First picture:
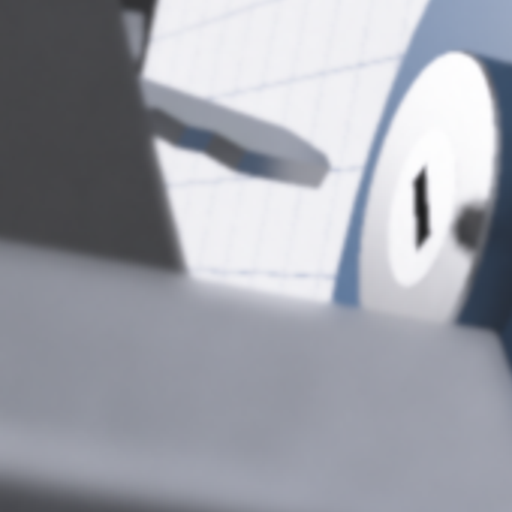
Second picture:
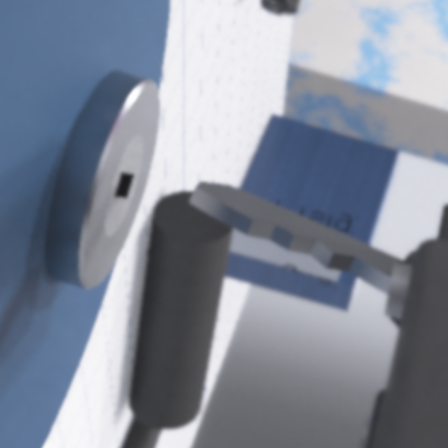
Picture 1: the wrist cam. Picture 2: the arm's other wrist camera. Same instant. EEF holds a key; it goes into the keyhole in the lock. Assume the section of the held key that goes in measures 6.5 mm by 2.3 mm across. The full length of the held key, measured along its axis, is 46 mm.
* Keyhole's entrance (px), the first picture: (422, 207)
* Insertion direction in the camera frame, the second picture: [-0.96, -0.28, -0.08]
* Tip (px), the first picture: (323, 172)
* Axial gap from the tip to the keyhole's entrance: 0.8 cm
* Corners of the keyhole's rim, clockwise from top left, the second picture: (120, 171), (134, 174), (127, 198), (113, 197)
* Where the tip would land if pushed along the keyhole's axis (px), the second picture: (131, 173)

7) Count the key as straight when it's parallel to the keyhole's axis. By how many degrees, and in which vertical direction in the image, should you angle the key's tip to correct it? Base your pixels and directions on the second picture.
7° down

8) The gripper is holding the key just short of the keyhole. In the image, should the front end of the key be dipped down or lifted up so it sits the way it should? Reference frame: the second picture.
down
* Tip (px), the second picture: (194, 191)
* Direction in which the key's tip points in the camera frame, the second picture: [-0.91, -0.40, -0.08]

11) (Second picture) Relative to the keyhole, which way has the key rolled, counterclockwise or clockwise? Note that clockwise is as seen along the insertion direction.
Counterclockwise

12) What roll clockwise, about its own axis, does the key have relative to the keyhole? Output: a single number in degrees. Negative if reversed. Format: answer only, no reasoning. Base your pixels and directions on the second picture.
-24

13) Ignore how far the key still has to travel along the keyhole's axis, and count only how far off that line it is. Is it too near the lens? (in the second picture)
No
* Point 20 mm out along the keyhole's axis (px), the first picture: (182, 147)
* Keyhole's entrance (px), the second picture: (124, 185)

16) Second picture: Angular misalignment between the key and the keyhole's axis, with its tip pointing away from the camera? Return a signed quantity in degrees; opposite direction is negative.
0
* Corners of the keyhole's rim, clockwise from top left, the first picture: (428, 159), (432, 235), (415, 256), (412, 180)
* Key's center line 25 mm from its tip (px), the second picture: (387, 274)
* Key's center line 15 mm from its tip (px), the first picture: (154, 113)
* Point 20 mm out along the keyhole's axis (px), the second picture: (289, 232)
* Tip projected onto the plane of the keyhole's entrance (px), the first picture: (412, 194)

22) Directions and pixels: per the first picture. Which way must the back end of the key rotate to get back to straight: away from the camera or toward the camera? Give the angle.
Away from the camera, 6°

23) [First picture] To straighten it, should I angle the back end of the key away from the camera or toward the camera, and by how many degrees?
Away from the camera, 6 degrees
